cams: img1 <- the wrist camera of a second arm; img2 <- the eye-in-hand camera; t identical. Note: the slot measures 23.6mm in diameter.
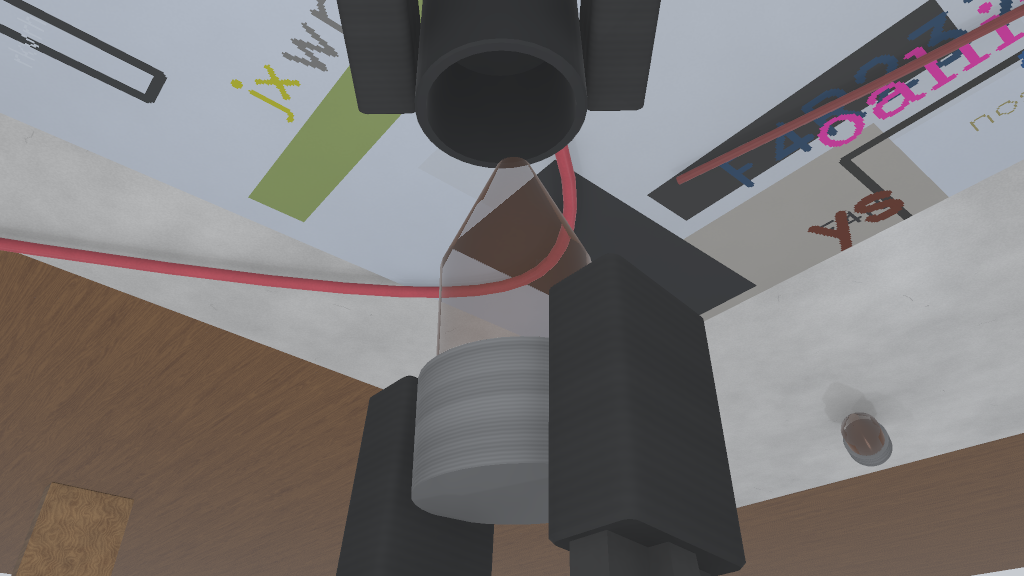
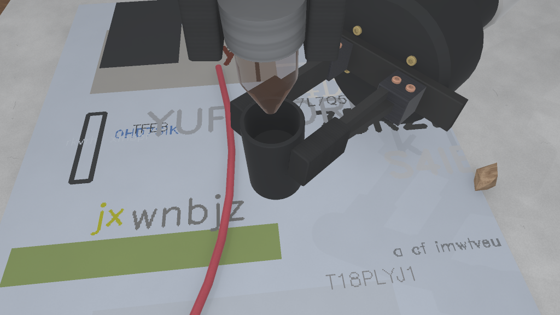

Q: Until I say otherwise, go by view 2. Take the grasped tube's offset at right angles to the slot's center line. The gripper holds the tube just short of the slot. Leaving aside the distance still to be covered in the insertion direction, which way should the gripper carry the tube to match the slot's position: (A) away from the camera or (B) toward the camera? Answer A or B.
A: A
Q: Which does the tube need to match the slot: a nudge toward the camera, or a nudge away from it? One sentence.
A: It needs a nudge away from the camera.
